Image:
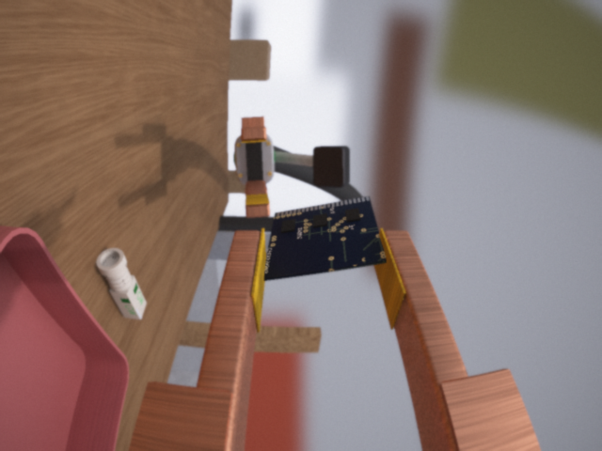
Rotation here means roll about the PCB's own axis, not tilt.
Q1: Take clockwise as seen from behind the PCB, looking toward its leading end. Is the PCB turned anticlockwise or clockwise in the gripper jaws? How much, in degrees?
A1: 14° anticlockwise
